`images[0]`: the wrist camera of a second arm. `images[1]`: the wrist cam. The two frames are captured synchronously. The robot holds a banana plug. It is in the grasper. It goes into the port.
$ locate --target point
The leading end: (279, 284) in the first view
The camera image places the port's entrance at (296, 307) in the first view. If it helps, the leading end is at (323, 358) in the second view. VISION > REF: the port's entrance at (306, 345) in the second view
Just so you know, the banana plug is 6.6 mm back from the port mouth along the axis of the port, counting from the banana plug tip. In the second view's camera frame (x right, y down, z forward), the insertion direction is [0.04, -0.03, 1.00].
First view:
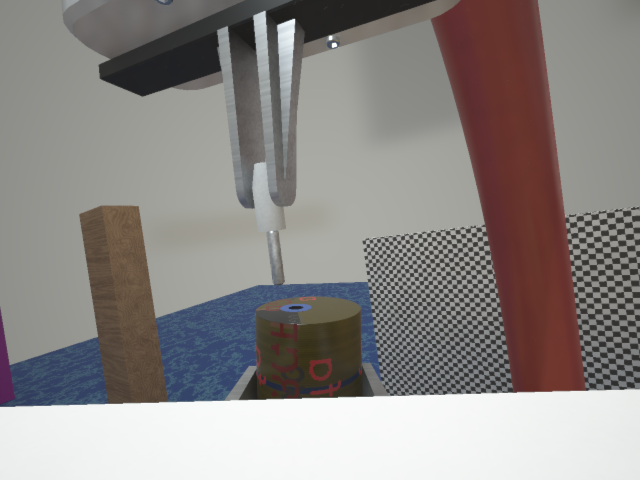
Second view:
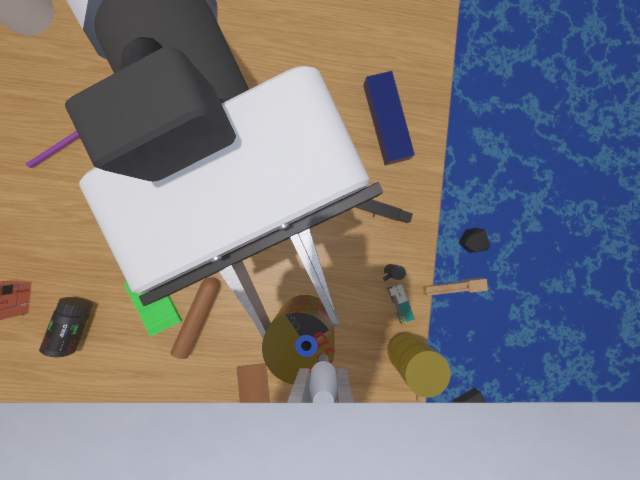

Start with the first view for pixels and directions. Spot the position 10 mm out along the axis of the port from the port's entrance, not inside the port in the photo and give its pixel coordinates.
(295, 275)
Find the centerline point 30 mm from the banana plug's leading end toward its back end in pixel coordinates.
(267, 192)
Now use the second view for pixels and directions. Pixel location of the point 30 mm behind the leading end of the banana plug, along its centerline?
(323, 388)
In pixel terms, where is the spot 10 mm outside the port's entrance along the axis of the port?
(304, 355)
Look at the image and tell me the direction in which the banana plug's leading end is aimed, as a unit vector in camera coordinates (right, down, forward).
[0.01, 0.11, 0.99]
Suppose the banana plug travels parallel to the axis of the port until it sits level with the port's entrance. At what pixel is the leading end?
(323, 351)
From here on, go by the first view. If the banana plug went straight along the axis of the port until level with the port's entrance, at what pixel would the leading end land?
(279, 303)
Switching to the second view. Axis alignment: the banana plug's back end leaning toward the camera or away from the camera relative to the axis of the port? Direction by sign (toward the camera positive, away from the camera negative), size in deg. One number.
8
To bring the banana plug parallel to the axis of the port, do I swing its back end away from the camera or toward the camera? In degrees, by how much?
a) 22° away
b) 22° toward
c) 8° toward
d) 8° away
d
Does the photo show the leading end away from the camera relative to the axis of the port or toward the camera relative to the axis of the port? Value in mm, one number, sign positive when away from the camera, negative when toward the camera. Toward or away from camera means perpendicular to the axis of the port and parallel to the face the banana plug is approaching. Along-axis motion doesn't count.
1
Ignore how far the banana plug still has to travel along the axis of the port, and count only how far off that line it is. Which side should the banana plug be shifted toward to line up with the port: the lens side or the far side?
the lens side
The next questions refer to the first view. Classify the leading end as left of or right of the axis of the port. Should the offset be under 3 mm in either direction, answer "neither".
Left
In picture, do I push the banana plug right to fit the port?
Yes
